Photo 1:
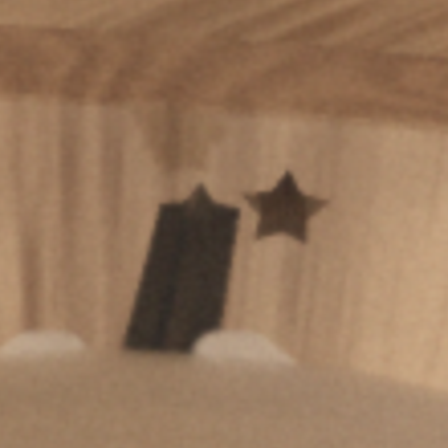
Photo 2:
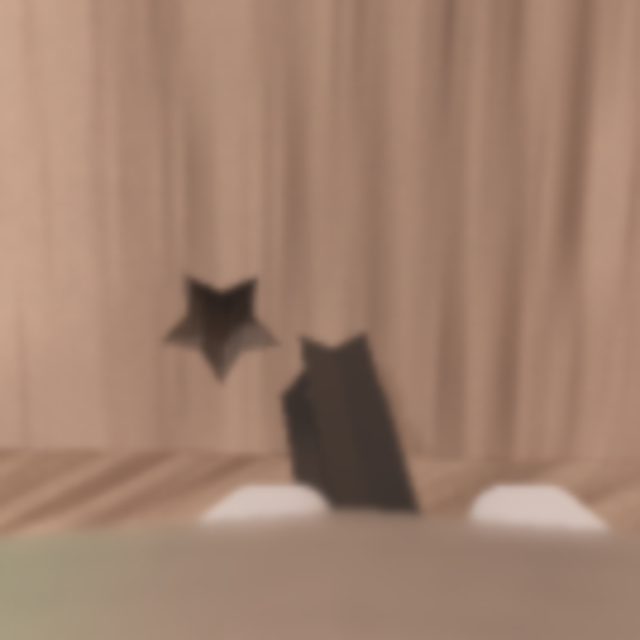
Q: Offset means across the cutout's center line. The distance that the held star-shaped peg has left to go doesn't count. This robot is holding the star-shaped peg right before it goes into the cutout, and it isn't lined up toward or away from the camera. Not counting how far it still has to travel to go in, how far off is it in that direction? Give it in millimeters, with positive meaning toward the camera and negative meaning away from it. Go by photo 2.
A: -1.5 mm
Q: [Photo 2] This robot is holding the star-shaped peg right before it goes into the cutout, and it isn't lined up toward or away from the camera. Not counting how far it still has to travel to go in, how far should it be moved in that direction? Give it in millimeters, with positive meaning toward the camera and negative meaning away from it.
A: +1.5 mm
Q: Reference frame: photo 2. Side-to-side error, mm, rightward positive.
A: 7.9 mm
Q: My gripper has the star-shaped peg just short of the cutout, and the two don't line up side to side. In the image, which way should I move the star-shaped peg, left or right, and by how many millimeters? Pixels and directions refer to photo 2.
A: Left, 7.9 mm
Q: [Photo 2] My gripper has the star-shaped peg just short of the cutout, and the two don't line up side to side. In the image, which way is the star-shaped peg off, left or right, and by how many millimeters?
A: Right, 7.9 mm
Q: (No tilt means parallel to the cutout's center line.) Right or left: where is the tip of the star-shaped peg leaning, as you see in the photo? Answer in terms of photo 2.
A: left
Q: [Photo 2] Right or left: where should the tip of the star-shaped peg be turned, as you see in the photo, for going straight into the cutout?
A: right
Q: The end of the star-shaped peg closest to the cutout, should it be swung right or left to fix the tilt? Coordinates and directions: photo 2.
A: It should be swung right.
